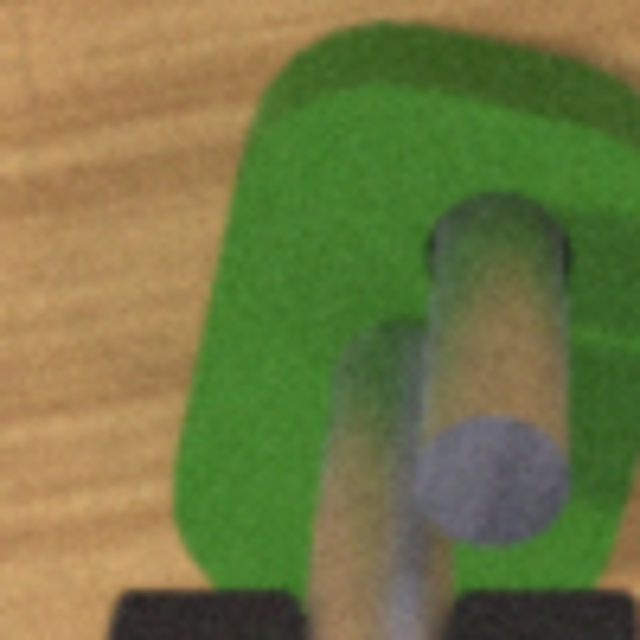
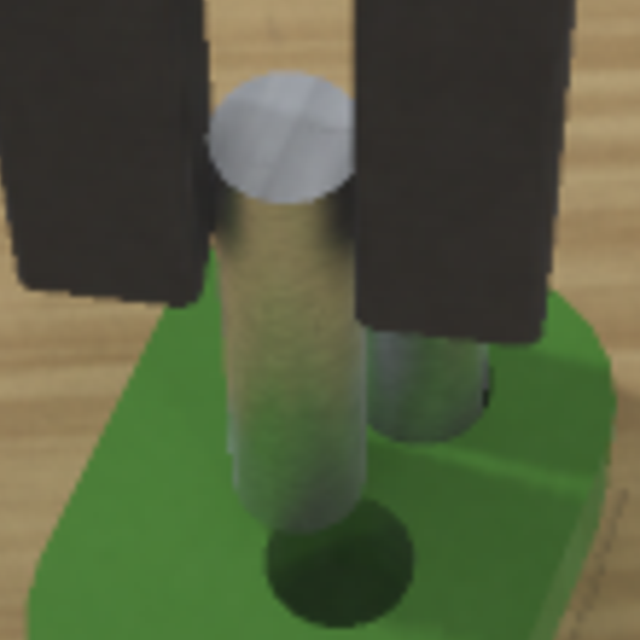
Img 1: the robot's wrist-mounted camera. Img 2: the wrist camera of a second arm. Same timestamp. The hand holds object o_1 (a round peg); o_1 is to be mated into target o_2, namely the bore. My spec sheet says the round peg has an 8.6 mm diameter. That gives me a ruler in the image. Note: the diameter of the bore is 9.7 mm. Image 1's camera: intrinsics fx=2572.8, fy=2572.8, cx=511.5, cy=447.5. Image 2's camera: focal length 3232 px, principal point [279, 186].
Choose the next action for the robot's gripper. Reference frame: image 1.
Shift the round peg 3.8 mm right and 5.0 mm away from the camera. Then push it straight in.
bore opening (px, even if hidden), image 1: [448, 440]
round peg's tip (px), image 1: [397, 379]
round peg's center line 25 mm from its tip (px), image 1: [381, 581]
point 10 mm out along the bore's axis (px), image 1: [444, 515]
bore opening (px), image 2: [339, 559]
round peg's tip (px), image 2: [299, 473]
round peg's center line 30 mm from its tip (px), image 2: [290, 228]
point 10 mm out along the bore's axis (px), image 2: [337, 486]
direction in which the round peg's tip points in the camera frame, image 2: [0.02, 0.54, 0.84]
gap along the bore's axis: 1.0 mm
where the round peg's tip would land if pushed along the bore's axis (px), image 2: [299, 481]
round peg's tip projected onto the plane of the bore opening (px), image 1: [398, 371]
